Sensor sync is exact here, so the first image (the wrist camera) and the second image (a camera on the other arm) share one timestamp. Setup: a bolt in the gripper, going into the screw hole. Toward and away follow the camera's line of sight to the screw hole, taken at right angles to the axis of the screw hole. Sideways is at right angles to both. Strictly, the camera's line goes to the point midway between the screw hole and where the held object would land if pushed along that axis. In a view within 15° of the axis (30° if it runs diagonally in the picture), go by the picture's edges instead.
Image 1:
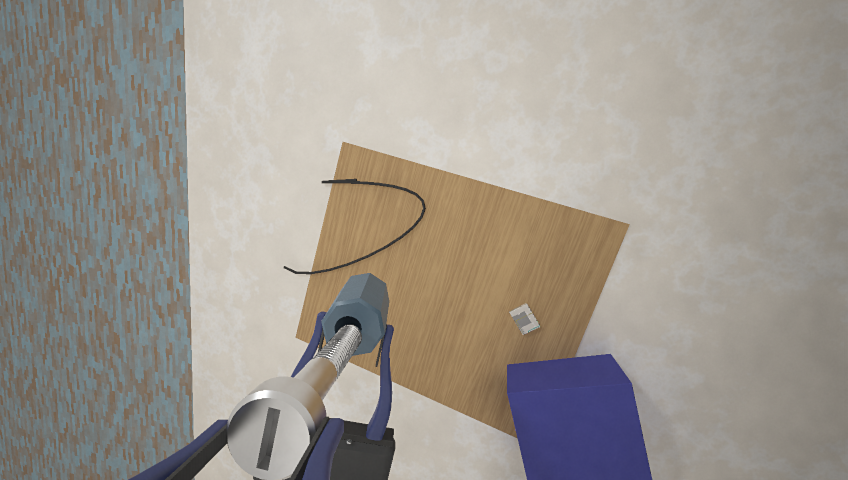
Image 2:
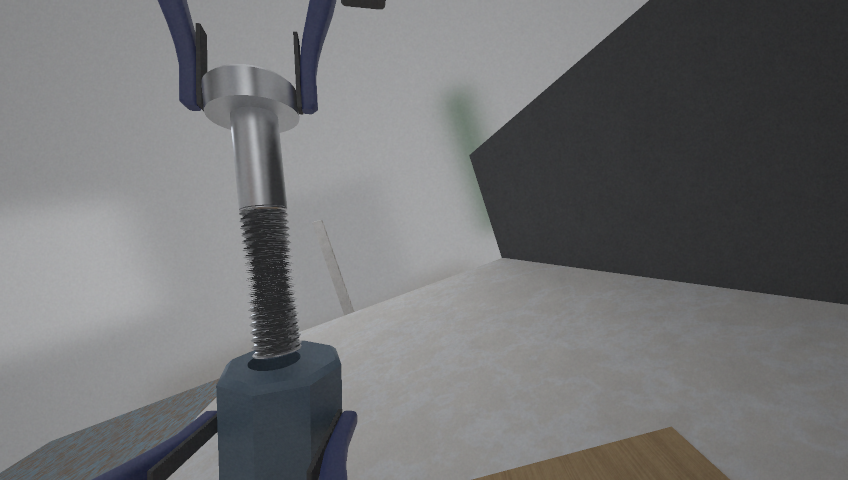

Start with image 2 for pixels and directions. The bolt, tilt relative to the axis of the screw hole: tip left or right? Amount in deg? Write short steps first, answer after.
Tip at (278, 352)
50 mm back along its center line: (266, 238)
If it were straight, that would be at (275, 237)
The difference has a component of 8.9 px left
At about 2.55 px/mm, that's 8.9 / 2.55 = 3.5 mm
Its tail end leans asin(3.5 / 50) = 4° that way, so its tip points right
Answer: right, 4°
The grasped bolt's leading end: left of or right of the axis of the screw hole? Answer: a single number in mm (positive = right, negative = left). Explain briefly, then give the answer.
Tip at (278, 352), screw hole at (274, 359)
Gap along the axis ≈ 4.8 mm
Pushed straight in, it lands at (278, 363)
Its miss has a component of 3.4 px right
Scale that way ≈ 2.54 px/mm
Offset = 3.4 / 2.54 = 1.3 mm
Answer: 1.3
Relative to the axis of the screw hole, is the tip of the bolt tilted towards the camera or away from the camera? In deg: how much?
towards, 9°
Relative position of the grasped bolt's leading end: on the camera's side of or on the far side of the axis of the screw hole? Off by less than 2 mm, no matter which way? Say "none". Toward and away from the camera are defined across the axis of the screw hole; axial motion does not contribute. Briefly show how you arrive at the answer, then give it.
Image 2: tip at (278, 352), screw hole at (274, 359)
Image 1: tip at (350, 336), screw hole at (348, 328)
Let g be the gap along the axis, d the offset away from image 2's camera, and s the offset to the right in image 2
s ≈ 1.3 mm
In image 2 it looks 2.8 mm out along the axis: 0.93 g + 0.37 d = 2.8
In image 1 it looks 4.9 mm out along the axis: 0.45 g - 0.73 d - 0.51 s = 4.9
Solving: g = 4.9 mm, d = -4.6 mm
Answer: camera's side
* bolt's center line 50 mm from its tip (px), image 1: (328, 364)
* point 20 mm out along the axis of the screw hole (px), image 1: (343, 341)
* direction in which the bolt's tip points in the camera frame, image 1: [0.04, -0.04, 1.00]
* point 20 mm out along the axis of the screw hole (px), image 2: (273, 315)
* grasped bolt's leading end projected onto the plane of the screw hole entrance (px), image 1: (351, 333)
